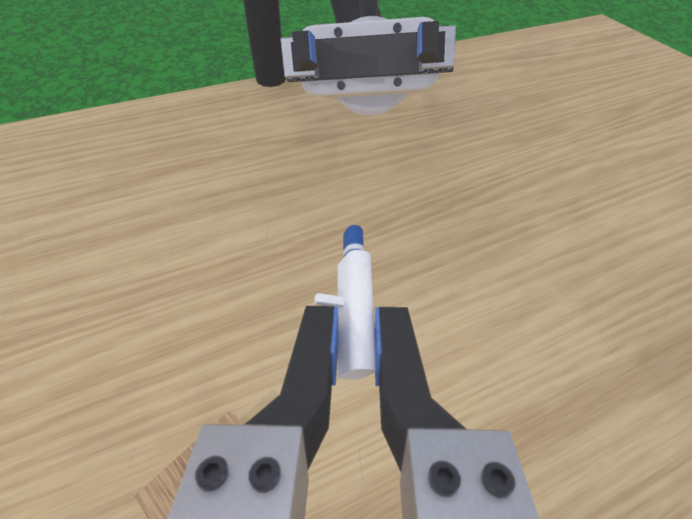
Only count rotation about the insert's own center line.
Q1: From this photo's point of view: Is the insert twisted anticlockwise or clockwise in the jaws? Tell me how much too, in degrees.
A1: Clockwise, 23.1 deg
